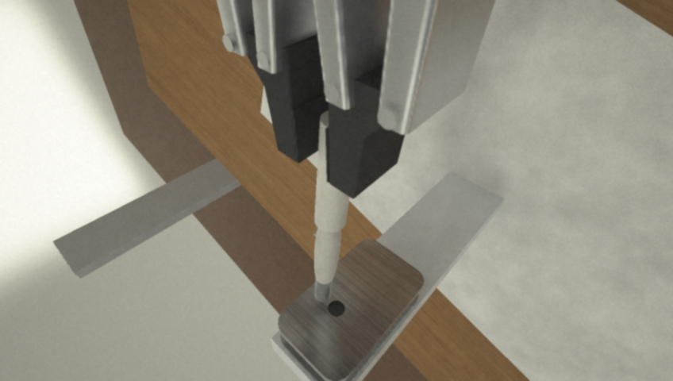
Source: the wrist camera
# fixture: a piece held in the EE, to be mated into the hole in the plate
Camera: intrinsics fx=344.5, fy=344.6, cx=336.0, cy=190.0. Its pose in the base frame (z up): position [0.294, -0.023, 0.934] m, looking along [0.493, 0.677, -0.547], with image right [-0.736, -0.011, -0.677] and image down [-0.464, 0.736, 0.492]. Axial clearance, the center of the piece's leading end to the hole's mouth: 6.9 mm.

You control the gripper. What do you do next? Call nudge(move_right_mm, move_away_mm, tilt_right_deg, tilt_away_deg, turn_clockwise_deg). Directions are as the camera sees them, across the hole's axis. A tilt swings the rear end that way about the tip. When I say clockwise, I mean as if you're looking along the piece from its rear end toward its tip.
nudge(7.3, -3.1, -2, -2, 0)
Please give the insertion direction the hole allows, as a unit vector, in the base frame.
[0.04, 1.00, 0.00]
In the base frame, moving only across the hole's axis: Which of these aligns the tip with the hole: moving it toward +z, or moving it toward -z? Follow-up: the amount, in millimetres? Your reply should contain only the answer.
-z, 2.4 mm
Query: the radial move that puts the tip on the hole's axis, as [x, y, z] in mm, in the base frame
[-7.5, 0.3, -2.4]
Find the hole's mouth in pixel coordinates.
(336, 308)
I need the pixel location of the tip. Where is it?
(322, 295)
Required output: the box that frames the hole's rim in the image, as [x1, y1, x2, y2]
[327, 300, 345, 316]
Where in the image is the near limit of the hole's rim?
(336, 316)
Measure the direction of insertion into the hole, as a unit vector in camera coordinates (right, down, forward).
[-0.04, 0.72, 0.69]
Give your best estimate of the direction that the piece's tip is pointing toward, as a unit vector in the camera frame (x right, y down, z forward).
[-0.08, 0.74, 0.67]
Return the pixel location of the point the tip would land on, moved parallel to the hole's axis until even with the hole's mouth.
(322, 301)
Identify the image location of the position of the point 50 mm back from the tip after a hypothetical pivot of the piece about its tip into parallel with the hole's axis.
(323, 230)
